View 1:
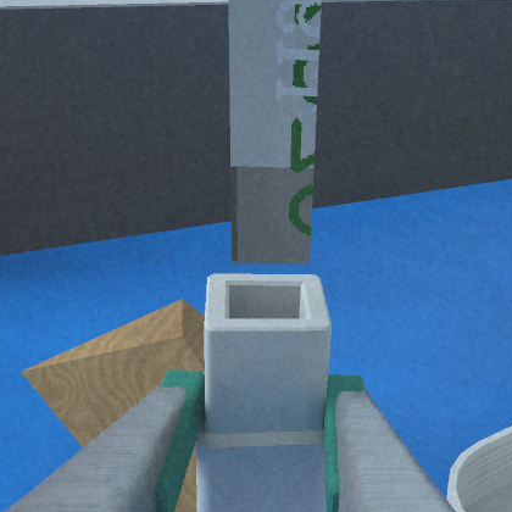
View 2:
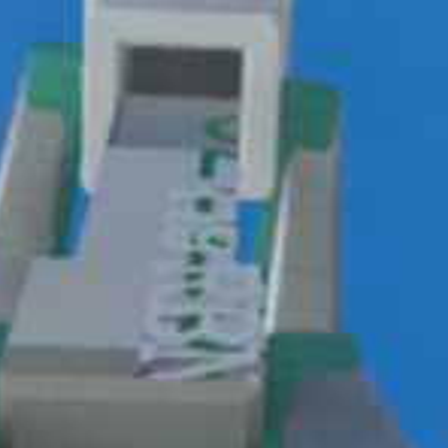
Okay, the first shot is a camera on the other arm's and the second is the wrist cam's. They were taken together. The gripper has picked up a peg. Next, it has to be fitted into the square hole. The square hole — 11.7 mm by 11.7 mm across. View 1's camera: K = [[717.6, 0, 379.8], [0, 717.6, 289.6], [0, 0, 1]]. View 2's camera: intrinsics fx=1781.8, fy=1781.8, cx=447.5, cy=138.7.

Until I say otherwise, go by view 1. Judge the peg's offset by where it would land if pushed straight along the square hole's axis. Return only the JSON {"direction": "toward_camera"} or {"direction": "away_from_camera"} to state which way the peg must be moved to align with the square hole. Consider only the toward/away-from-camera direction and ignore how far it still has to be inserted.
{"direction": "away_from_camera"}

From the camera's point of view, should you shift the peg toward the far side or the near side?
The far side

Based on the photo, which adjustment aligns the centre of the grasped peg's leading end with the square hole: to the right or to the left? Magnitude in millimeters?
0.1 mm left

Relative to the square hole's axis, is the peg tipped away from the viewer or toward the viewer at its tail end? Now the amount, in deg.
2° toward

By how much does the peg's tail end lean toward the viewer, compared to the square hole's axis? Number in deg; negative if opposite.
+2

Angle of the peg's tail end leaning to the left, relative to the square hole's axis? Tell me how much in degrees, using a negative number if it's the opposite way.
+1

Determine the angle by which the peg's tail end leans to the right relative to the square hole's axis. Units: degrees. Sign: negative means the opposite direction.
-1
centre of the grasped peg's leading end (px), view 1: (269, 248)
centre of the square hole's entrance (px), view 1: (266, 298)
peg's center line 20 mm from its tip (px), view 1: (271, 117)
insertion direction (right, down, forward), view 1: [-0.10, 0.89, 0.44]
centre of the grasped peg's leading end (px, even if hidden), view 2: (179, 153)
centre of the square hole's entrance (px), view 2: (181, 107)
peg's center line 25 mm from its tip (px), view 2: (163, 258)
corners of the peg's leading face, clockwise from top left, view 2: (124, 98), (236, 103), (232, 206), (122, 202)
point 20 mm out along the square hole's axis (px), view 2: (175, 171)
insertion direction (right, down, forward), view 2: [-0.11, -0.30, 0.95]
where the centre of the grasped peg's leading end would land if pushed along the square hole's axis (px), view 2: (181, 124)
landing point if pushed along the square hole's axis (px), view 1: (267, 303)
